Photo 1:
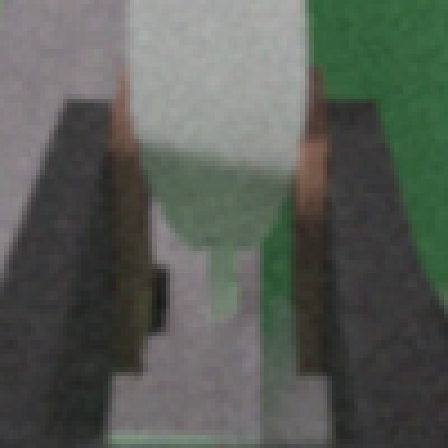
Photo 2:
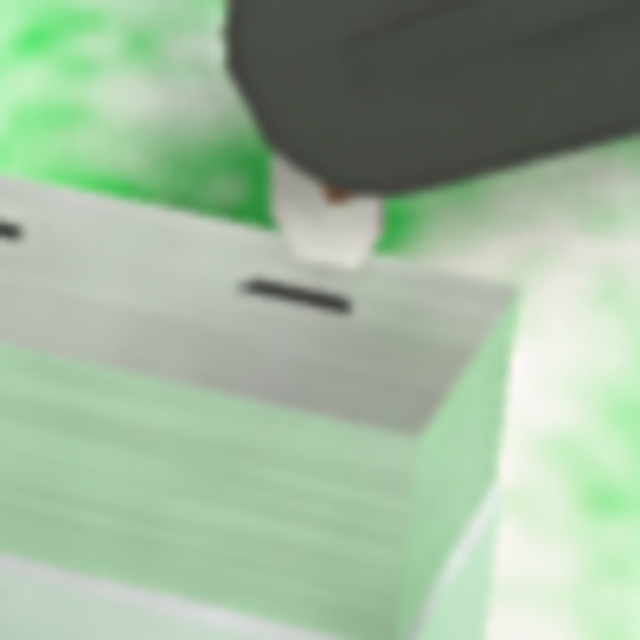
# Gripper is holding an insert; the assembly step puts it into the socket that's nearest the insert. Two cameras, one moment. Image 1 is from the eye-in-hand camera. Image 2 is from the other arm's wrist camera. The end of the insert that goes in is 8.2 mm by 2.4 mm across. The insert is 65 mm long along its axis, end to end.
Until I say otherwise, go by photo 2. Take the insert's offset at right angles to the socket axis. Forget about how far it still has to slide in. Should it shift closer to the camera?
Yes
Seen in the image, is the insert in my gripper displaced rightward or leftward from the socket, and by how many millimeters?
Rightward, 1.9 mm
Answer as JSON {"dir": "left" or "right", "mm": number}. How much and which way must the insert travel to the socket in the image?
{"dir": "left", "mm": 1.9}
